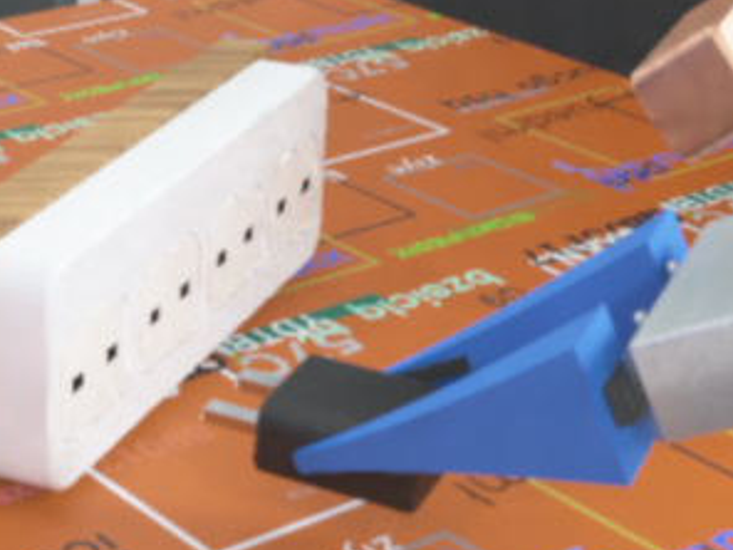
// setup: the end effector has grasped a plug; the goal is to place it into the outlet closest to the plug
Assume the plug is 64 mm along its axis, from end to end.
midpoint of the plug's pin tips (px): [223, 393]
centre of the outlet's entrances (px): [95, 367]
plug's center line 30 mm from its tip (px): [322, 421]
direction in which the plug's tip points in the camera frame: [-0.89, -0.28, 0.35]
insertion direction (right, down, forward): [-0.90, -0.23, 0.37]
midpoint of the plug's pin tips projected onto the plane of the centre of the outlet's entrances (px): [95, 366]
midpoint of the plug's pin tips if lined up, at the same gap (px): [223, 394]
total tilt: 3°
